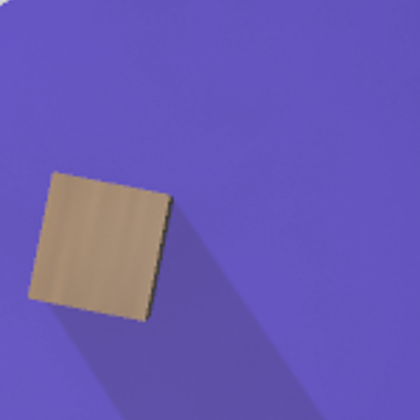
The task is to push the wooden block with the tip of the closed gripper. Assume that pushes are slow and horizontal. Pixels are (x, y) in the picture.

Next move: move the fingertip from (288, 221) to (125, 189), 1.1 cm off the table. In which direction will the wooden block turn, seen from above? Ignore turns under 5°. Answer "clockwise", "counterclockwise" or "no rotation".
counterclockwise
